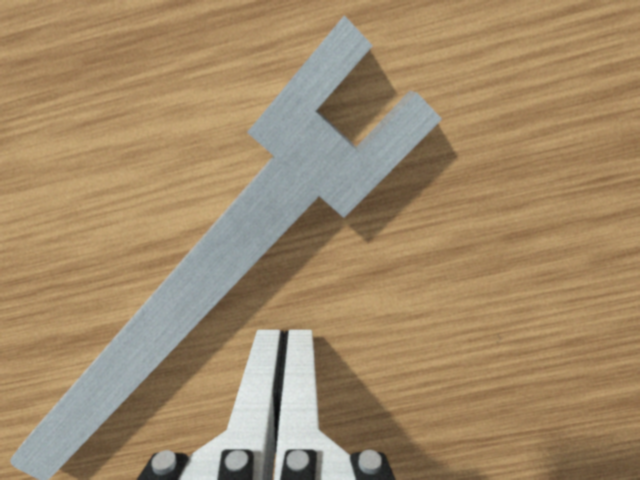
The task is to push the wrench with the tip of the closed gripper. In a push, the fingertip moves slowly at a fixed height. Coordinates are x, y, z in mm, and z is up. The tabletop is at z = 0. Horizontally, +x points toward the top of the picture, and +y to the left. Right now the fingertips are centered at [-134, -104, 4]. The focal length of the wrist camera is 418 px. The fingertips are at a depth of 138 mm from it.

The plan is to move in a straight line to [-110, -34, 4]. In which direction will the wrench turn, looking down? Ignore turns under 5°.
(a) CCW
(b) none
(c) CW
c

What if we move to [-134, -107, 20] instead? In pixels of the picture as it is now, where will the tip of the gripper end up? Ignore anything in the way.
[291, 394]
